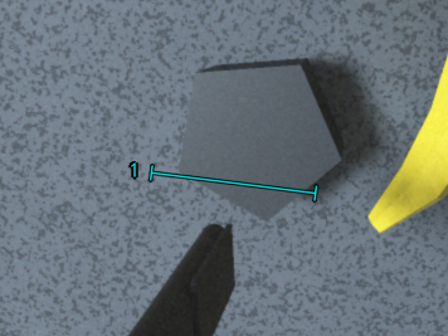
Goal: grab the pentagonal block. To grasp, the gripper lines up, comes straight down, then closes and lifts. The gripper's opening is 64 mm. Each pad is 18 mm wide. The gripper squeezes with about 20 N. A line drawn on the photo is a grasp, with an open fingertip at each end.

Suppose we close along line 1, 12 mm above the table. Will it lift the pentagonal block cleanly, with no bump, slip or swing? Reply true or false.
false
